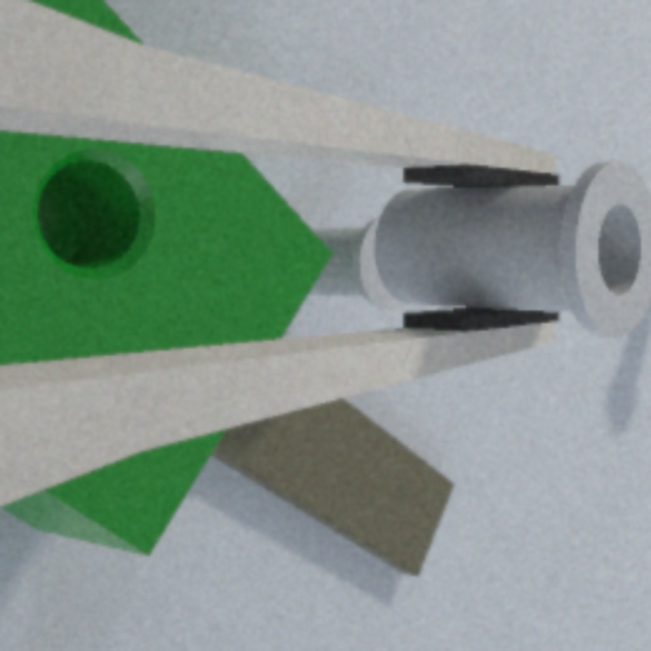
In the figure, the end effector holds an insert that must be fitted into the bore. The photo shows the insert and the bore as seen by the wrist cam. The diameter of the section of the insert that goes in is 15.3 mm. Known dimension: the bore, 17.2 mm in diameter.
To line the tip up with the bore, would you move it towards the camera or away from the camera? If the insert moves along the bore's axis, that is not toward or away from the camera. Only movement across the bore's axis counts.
Towards

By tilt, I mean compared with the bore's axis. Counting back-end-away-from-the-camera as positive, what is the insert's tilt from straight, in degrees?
2 degrees

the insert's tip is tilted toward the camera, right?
yes

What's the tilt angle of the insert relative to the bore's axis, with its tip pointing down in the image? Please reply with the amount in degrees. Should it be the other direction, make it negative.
-1

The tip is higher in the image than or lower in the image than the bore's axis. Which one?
Lower

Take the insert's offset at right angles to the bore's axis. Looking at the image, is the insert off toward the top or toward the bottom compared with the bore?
It's off toward the bottom of the image.

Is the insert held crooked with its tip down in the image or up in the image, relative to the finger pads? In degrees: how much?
1° up

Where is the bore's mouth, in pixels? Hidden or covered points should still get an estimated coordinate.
(97, 214)

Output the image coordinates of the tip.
(413, 246)

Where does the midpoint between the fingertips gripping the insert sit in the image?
(530, 247)

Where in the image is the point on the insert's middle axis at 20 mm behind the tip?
(542, 248)

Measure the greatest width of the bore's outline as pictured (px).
109

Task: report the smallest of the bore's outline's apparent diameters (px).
101

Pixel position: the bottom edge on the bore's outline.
(98, 268)

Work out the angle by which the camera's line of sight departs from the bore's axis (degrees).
33

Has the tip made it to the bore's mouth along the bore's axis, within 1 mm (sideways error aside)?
No

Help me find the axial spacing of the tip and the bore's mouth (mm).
62

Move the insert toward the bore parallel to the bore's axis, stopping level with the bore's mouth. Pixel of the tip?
(120, 246)

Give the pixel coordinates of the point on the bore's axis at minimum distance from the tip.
(393, 206)

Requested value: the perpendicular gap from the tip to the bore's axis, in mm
6
